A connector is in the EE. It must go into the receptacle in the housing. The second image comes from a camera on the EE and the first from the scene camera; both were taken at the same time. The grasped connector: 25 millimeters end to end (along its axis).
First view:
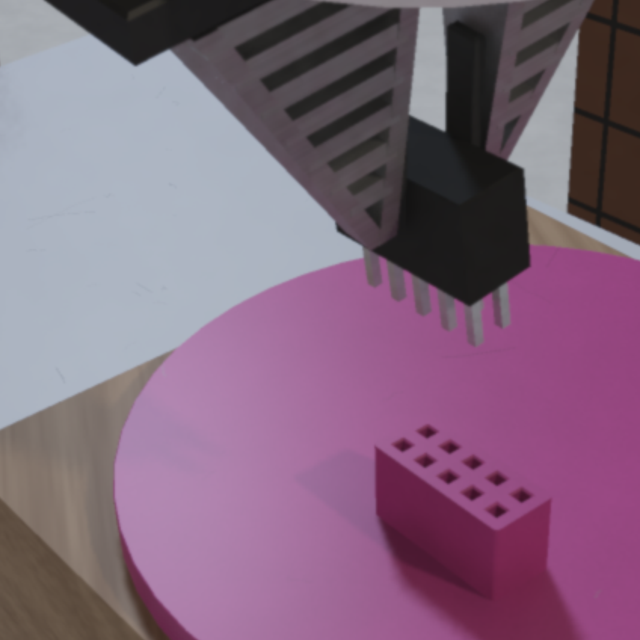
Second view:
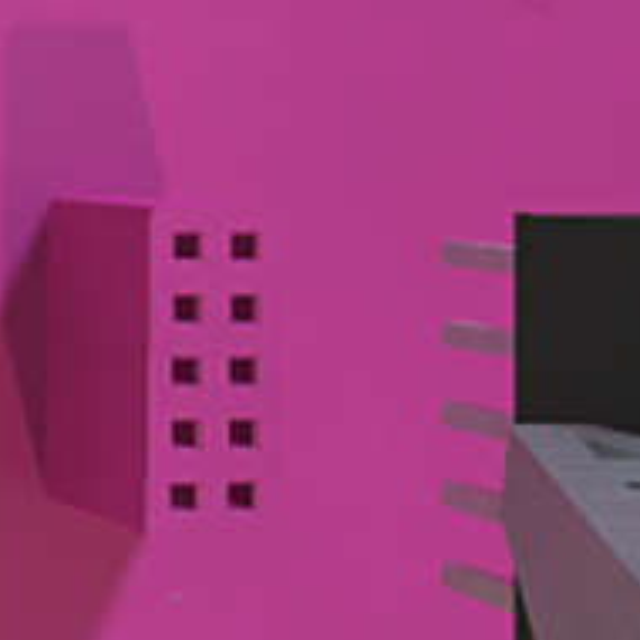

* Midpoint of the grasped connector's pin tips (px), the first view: (437, 303)
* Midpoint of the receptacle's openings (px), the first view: (460, 469)
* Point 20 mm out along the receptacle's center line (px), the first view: (463, 359)
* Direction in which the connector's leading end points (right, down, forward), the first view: [0.15, 0.77, 0.62]
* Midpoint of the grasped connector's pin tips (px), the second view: (493, 414)
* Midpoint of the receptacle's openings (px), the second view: (215, 372)
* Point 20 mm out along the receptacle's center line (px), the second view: (413, 415)
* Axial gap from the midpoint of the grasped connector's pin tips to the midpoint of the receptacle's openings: 30.2 mm
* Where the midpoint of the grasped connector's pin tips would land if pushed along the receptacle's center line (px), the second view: (176, 349)
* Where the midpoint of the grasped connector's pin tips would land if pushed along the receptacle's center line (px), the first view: (435, 473)

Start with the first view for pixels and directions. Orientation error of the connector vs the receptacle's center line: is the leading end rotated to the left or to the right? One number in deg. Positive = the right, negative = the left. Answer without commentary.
6

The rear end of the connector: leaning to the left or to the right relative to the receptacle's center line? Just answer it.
Left

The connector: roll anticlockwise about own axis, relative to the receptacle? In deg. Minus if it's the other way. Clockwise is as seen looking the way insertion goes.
0

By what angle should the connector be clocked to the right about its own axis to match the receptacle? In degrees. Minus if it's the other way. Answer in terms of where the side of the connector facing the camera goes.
0

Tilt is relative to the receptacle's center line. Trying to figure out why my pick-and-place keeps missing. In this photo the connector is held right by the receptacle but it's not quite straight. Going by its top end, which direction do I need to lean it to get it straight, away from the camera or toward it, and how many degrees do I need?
Away from the camera, 5°

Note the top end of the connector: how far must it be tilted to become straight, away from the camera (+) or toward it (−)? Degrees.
5°

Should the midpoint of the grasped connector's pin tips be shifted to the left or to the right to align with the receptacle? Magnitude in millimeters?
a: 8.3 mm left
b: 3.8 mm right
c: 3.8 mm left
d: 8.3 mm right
b

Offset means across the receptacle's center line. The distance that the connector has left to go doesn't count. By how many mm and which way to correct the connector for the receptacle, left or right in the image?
3.8 mm right

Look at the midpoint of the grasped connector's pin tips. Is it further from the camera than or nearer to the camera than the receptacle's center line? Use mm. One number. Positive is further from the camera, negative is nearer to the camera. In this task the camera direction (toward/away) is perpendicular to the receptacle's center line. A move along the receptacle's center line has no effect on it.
-1.1

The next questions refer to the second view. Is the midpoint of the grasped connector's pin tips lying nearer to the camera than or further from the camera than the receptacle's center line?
Nearer

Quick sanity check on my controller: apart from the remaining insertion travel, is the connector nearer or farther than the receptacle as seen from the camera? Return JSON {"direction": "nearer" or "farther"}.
{"direction": "nearer"}

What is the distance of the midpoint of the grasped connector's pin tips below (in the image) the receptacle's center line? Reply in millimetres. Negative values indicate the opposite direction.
-1.2

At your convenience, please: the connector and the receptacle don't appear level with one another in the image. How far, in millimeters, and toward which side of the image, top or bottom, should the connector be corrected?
Toward the bottom, 1.2 mm
